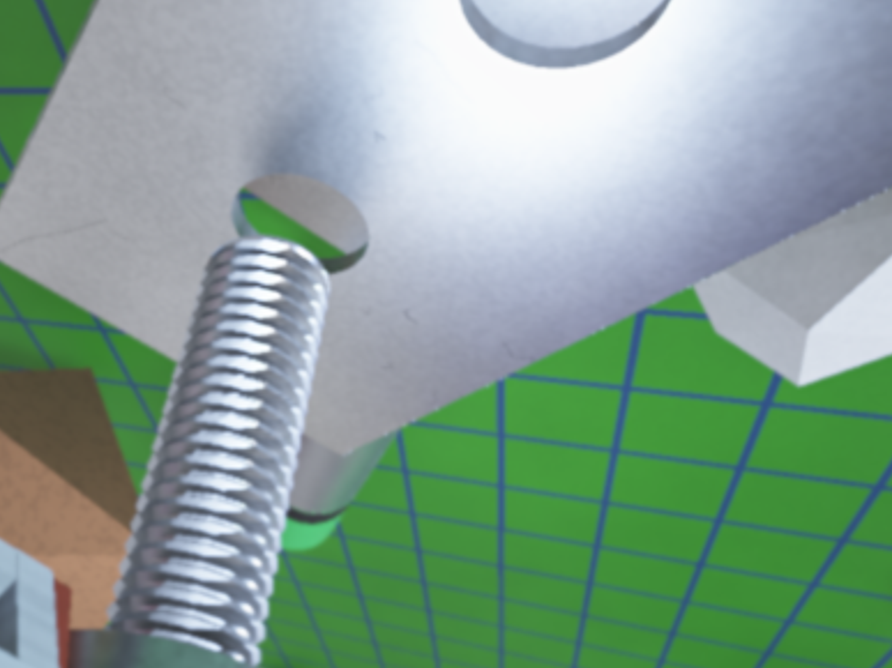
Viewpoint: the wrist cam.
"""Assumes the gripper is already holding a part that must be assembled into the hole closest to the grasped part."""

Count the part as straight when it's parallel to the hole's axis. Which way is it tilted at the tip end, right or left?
left
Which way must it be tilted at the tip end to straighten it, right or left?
right
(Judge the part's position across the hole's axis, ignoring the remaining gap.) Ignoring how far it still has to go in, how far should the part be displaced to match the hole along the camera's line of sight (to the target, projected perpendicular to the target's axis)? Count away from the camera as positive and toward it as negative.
-1.4 mm
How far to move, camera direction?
1.4 mm toward the camera.
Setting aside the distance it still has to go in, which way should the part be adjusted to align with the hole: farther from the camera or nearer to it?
Nearer
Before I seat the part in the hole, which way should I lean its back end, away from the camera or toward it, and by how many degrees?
Away from the camera, by 7 degrees.
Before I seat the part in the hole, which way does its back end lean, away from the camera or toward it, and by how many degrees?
Toward the camera, by 7 degrees.
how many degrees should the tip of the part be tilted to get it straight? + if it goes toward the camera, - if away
+7°
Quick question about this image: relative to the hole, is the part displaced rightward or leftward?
It's displaced leftward.
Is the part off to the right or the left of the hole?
It's off to the left.
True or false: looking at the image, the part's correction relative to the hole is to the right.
True
